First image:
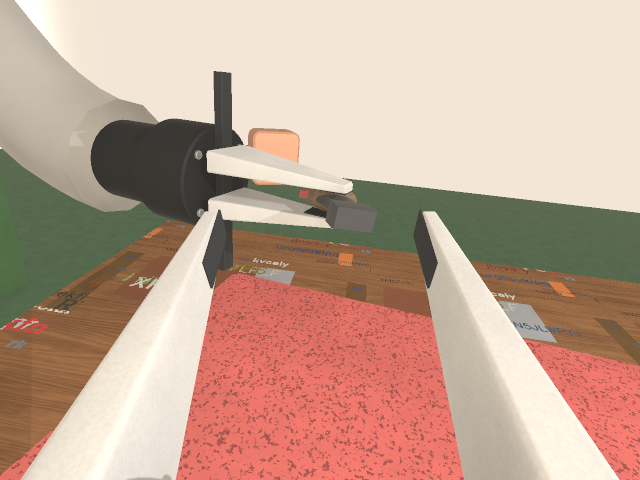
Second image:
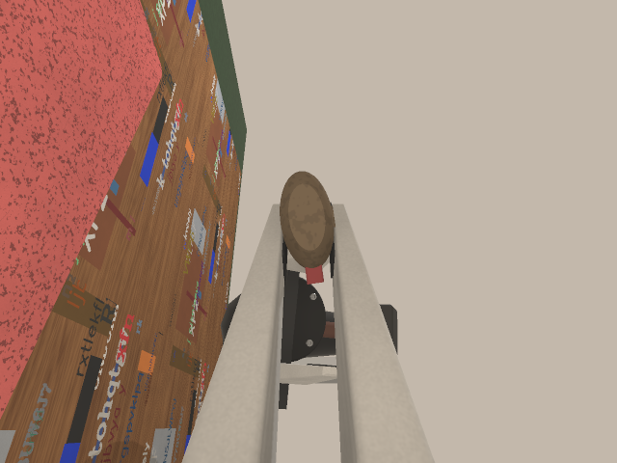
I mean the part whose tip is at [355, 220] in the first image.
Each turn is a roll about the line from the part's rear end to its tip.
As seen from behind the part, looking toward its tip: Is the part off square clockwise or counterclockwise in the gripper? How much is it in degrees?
Counterclockwise, 8 degrees
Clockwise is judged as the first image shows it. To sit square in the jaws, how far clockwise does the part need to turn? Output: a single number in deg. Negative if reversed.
-8
